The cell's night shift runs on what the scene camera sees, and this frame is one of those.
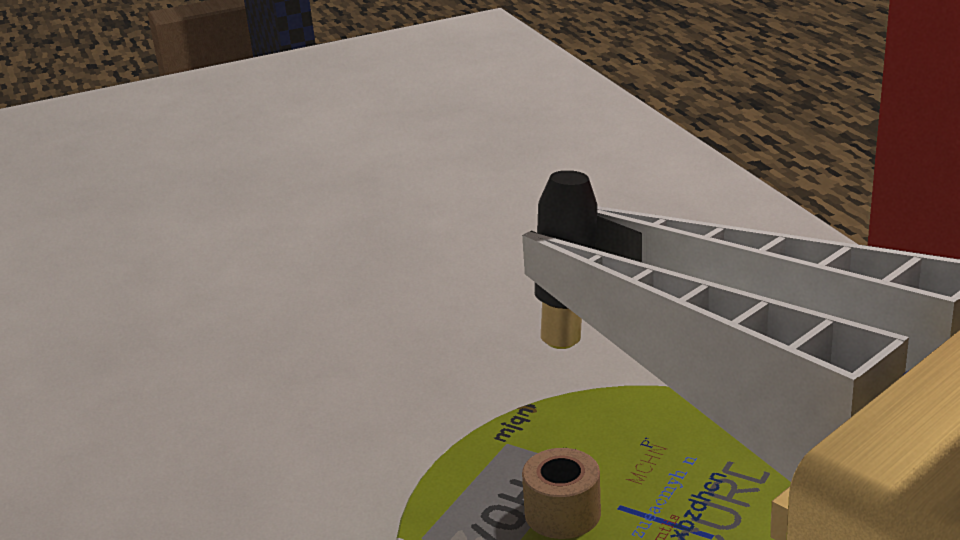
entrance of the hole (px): [560, 470]
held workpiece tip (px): [560, 342]
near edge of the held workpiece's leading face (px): [560, 349]
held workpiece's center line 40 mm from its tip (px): [568, 198]
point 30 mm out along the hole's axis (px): [556, 380]
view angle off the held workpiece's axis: 61°
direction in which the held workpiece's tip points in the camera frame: [-0.02, 0.90, 0.44]
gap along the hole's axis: 4.3 cm
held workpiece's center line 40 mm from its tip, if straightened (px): [553, 203]

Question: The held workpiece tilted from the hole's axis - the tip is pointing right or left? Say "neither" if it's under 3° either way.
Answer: left

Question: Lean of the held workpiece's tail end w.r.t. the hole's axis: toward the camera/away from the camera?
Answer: away
